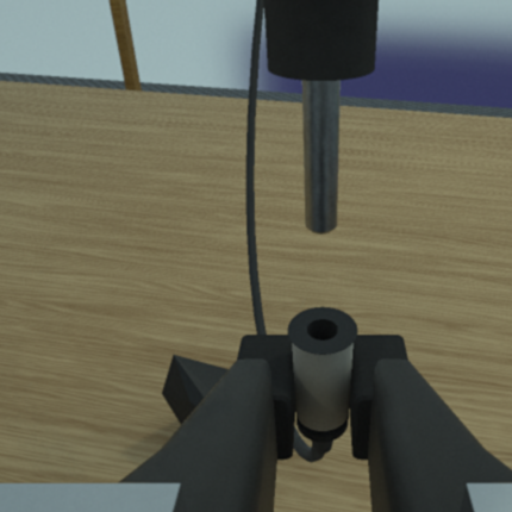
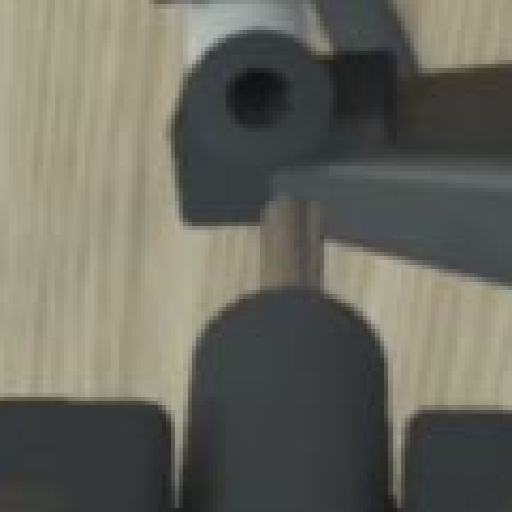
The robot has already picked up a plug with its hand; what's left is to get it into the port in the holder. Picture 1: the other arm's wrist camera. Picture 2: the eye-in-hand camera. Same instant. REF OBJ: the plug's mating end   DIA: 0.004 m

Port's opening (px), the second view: (258, 99)
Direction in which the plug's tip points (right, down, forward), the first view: [0.00, 0.76, 0.65]
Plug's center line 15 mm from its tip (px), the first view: (321, 99)
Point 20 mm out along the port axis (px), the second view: (278, 232)
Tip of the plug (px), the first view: (321, 229)
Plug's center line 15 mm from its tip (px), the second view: (290, 343)
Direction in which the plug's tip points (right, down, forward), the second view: [0.01, -0.58, 0.82]
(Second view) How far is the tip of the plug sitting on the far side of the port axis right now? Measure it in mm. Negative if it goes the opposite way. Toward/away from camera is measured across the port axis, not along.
0.2
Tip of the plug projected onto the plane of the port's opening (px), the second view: (273, 100)
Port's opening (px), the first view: (322, 329)
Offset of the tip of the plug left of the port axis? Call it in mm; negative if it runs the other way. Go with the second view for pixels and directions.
-1.0
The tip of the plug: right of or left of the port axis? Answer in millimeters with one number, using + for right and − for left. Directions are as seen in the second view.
1.0
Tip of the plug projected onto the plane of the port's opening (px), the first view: (321, 334)
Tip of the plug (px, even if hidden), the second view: (292, 218)
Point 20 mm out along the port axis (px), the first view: (322, 210)
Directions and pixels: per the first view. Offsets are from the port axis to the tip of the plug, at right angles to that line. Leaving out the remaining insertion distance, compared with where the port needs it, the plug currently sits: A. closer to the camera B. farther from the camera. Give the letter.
A
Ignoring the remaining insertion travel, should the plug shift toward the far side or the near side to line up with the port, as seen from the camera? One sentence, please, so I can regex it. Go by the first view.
It should shift toward the far side.
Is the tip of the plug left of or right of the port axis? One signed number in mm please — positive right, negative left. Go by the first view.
-0.2
